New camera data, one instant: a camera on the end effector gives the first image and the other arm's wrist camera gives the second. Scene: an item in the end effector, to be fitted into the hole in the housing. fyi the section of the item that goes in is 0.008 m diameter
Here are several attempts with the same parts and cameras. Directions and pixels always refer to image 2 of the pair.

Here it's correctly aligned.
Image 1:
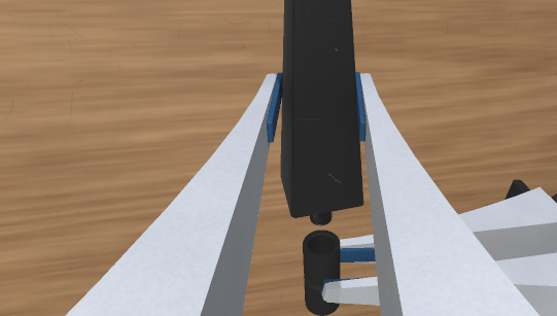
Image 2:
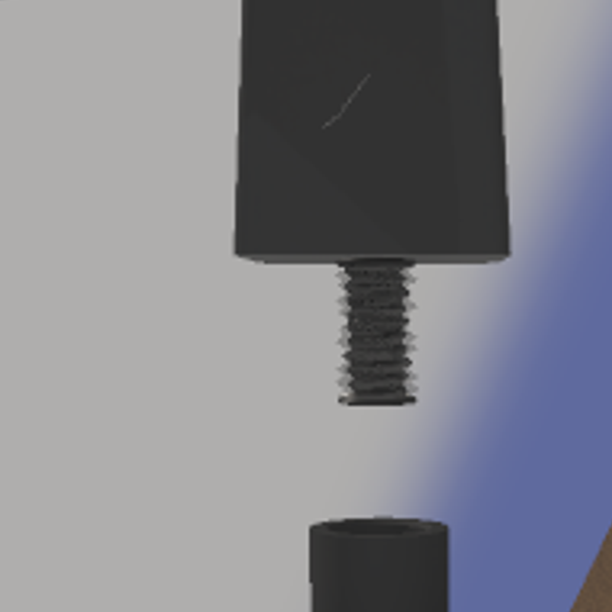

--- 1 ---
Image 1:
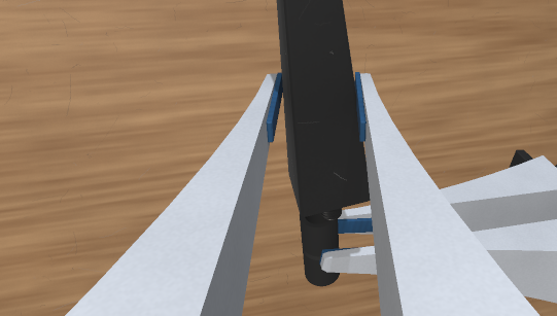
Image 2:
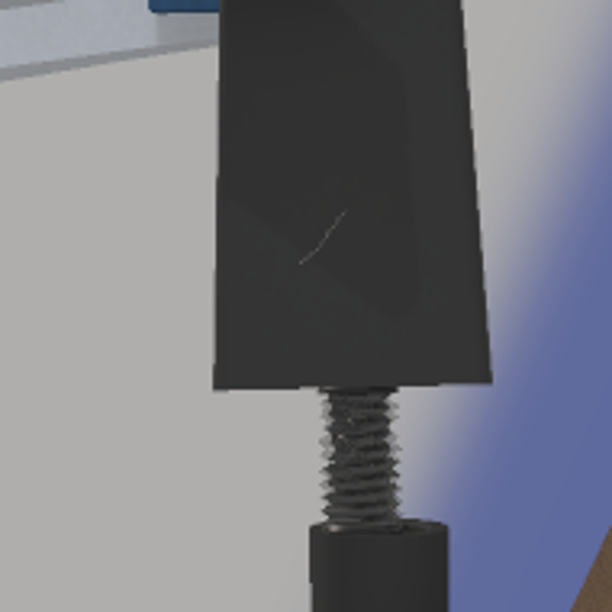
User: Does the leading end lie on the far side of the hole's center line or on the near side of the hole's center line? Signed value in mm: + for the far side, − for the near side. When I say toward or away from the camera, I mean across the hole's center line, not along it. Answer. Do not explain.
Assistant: -4.4

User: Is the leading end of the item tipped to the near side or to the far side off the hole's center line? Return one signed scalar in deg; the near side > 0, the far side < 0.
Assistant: +2.7

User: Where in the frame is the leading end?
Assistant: [362, 530]

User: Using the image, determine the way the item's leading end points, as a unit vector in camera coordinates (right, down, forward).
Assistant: [0.02, 0.98, 0.19]
